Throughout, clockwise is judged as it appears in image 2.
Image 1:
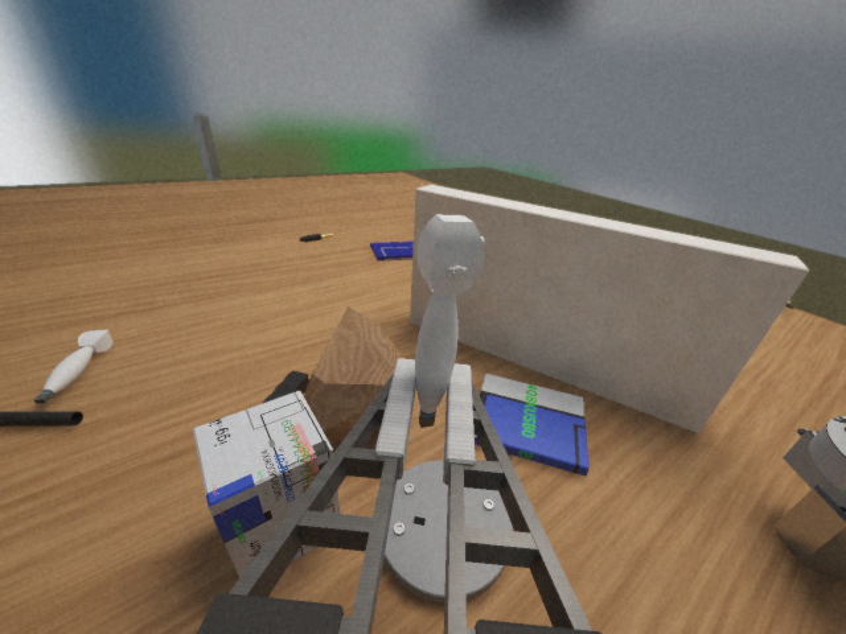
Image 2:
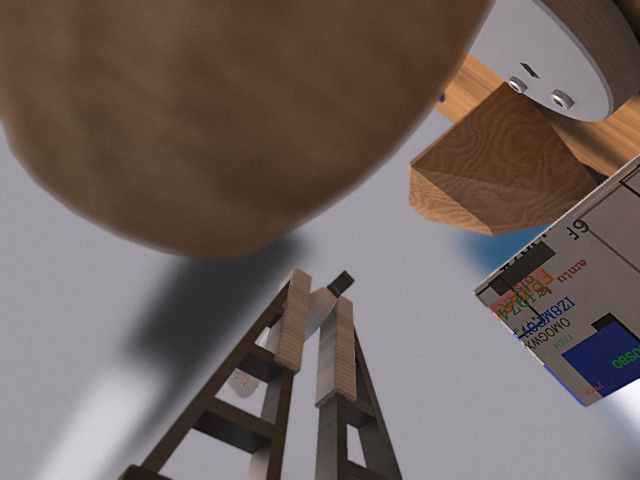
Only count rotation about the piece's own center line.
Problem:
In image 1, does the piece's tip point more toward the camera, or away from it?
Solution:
Away
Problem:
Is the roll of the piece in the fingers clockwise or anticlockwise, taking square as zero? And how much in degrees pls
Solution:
Clockwise, 22 degrees
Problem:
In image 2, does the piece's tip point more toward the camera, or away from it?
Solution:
Toward
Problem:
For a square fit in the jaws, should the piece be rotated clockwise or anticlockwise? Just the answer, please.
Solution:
Anticlockwise
